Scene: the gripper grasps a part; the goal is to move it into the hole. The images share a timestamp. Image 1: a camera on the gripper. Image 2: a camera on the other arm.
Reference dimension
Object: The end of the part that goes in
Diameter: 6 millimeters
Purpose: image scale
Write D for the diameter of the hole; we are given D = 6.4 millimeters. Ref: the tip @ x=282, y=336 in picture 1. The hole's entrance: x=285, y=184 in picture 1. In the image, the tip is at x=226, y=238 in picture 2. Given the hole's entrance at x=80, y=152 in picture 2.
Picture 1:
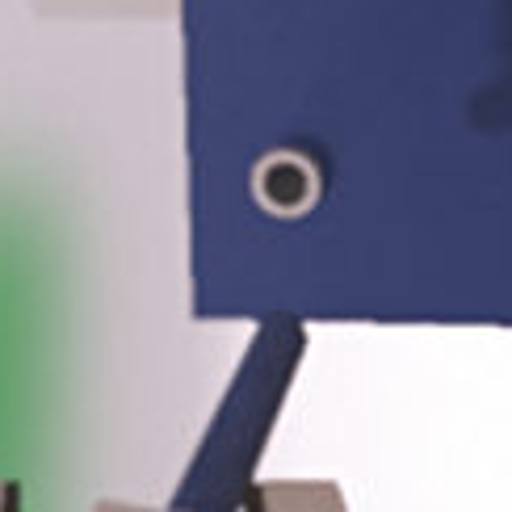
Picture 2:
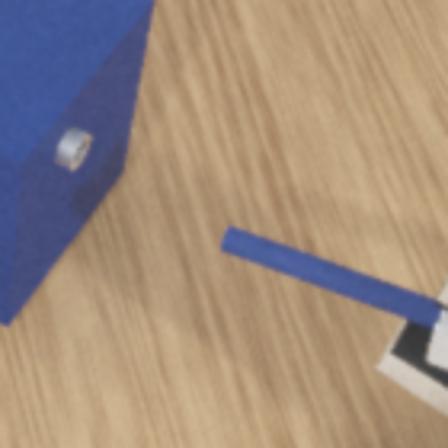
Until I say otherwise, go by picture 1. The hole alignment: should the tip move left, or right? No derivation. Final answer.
left
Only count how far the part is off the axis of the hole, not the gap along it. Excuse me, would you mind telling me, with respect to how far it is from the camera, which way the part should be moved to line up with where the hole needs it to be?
Nearer the camera
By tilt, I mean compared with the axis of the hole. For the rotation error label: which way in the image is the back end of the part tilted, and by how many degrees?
Left, 9°
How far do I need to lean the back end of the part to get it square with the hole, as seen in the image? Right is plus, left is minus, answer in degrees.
9°
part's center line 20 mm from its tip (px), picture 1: x=241, y=426
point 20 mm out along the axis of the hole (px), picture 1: x=279, y=245
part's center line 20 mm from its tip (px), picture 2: x=311, y=269
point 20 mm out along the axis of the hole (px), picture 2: x=158, y=190
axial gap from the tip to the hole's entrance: 39 mm
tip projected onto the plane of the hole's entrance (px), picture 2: x=74, y=162
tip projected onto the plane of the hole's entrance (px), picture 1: x=294, y=202
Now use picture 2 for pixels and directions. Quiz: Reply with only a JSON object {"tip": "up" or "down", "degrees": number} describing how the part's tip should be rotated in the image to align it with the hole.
{"tip": "up", "degrees": 6}
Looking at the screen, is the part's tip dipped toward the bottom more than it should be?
Yes
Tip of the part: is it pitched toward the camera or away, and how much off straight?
Away, 7°
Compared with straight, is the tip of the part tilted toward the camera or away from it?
The tip is tilted 7° away from the camera.
